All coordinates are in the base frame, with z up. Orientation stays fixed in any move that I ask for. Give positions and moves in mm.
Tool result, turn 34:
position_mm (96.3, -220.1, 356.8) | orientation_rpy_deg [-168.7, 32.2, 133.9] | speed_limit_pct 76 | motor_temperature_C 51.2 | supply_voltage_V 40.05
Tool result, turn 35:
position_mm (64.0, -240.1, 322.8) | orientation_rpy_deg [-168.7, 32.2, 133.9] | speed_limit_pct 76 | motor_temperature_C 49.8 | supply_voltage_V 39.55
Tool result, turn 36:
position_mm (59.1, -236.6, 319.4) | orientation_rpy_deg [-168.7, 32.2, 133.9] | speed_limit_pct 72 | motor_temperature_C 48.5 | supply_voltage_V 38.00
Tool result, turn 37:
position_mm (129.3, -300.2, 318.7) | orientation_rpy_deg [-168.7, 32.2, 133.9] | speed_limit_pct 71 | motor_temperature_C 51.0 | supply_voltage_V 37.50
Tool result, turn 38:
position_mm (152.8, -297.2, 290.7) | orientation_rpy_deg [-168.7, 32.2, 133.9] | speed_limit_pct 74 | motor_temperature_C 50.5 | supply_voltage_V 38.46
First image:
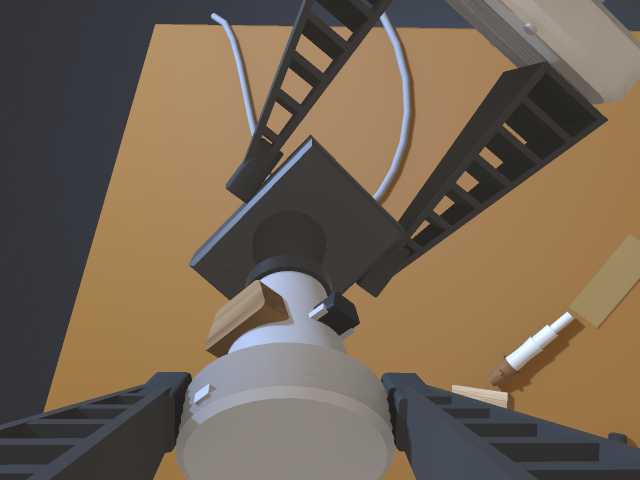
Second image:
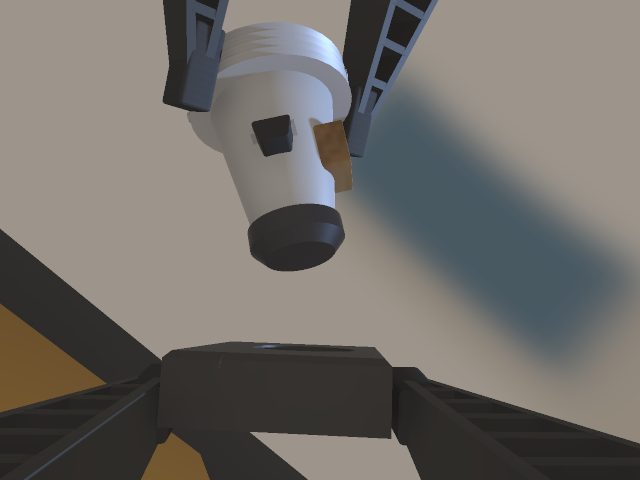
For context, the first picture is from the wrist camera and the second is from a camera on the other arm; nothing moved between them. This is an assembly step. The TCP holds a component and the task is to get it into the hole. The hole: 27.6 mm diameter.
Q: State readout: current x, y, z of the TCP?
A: (152.8, -297.2, 290.7)
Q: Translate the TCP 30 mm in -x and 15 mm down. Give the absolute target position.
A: (122.8, -297.2, 275.7)
